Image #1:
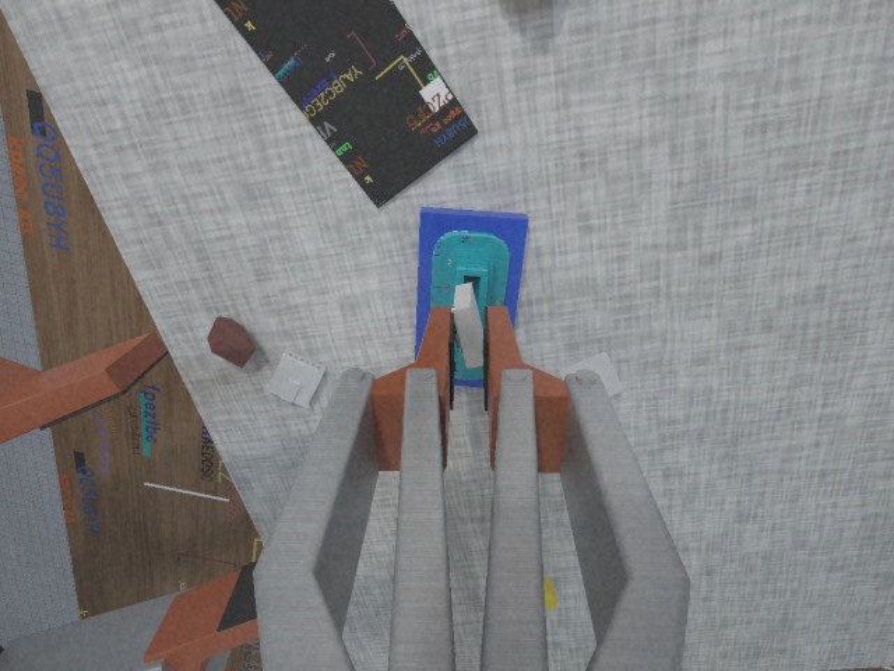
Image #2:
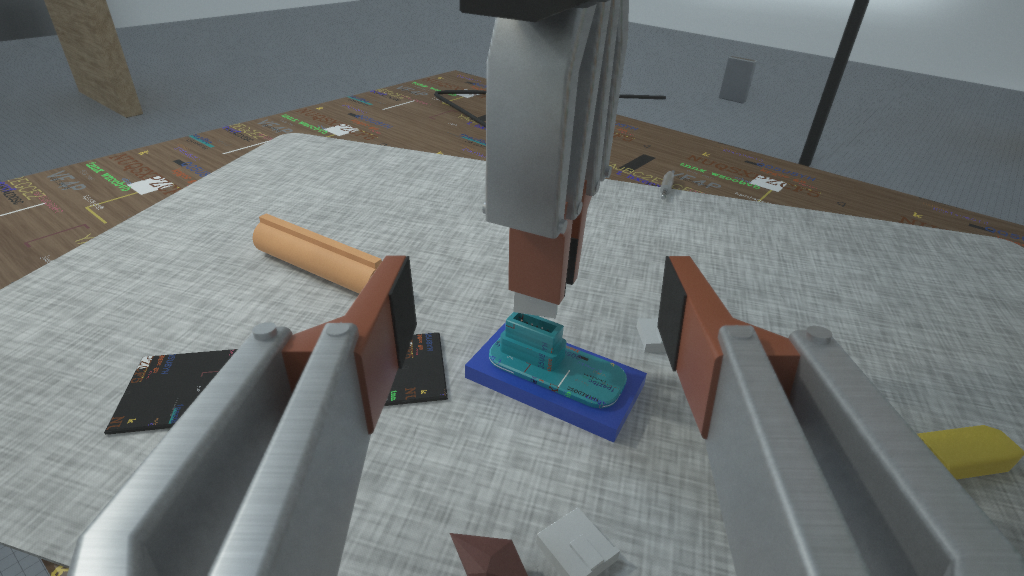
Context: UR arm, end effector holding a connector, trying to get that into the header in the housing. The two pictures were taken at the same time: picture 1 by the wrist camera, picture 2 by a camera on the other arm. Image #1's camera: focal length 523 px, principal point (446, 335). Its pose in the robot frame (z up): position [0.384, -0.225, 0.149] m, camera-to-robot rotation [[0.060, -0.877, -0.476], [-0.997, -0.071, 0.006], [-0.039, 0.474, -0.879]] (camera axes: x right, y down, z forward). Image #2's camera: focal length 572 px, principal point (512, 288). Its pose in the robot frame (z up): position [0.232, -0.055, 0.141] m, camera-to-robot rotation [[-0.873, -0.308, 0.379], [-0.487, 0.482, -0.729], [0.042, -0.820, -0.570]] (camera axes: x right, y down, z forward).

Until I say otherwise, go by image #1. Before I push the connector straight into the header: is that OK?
No. Roll the connector 18 deg clockwise, as seen from its tail end. Then guide it straight in.

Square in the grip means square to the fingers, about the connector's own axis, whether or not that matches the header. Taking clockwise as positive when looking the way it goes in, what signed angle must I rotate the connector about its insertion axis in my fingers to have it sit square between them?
13°

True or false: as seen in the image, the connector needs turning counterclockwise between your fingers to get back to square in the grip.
False
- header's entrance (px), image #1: (469, 301)
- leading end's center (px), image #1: (470, 308)
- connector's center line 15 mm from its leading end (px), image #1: (468, 330)
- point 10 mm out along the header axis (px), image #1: (469, 315)
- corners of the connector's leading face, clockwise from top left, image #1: (455, 285), (471, 282), (483, 331), (468, 334)
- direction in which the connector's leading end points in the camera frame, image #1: [0.06, -0.47, 0.88]
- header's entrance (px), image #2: (534, 322)
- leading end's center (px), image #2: (535, 312)
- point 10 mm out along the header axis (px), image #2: (536, 303)
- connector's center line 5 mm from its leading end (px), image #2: (536, 302)
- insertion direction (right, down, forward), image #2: [-0.04, 0.82, 0.57]
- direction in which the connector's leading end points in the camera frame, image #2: [-0.03, 0.81, 0.59]
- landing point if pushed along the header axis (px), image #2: (534, 322)
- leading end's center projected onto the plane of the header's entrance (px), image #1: (470, 301)
